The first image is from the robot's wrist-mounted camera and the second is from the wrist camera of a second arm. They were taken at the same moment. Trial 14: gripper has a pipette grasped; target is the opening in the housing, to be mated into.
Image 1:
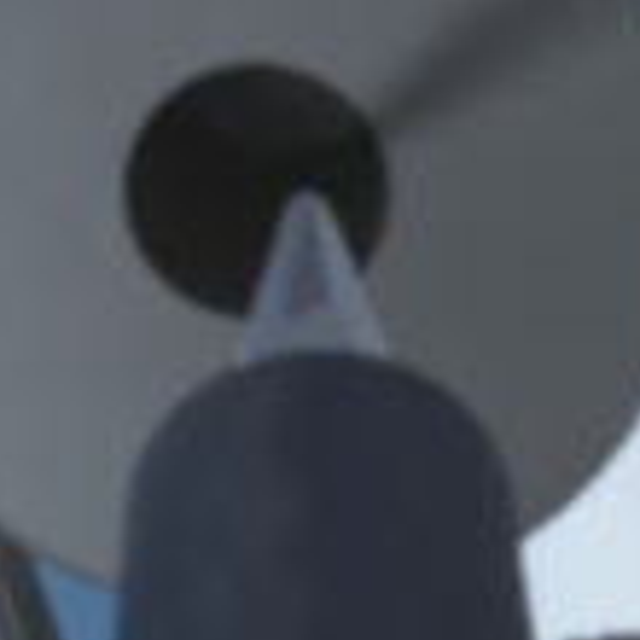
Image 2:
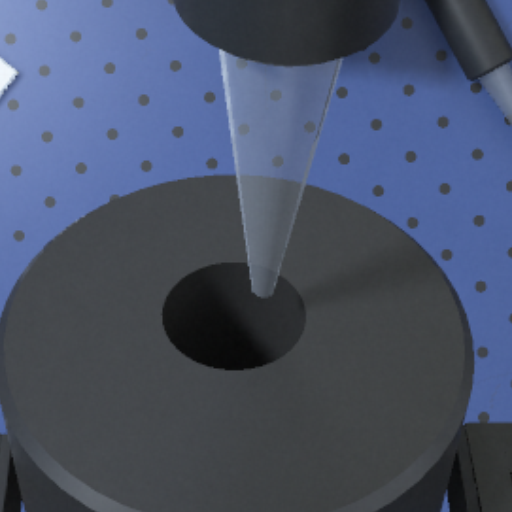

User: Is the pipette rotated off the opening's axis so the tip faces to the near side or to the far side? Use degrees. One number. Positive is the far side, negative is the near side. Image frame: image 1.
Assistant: -5
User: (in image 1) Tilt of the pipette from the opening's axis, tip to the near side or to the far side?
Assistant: Near side
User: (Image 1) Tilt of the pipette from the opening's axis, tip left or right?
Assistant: Left
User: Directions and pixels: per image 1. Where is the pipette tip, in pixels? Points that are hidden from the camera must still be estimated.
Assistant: (307, 213)
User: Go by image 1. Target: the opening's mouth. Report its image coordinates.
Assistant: (256, 192)
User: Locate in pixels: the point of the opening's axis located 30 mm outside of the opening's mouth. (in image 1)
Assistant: (221, 416)
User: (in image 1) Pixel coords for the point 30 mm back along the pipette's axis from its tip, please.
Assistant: (319, 517)
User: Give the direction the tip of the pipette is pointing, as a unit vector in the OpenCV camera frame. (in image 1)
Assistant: [-0.02, -0.31, 0.95]
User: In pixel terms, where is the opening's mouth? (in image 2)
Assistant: (233, 313)
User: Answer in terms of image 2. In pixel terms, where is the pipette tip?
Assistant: (262, 288)
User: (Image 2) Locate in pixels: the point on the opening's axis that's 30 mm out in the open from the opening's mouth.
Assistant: (237, 19)
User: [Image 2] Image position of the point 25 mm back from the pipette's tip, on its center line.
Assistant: (280, 61)
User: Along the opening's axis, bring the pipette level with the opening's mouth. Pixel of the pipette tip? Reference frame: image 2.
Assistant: (261, 318)
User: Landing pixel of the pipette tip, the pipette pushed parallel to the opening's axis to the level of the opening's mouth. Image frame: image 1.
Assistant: (309, 190)
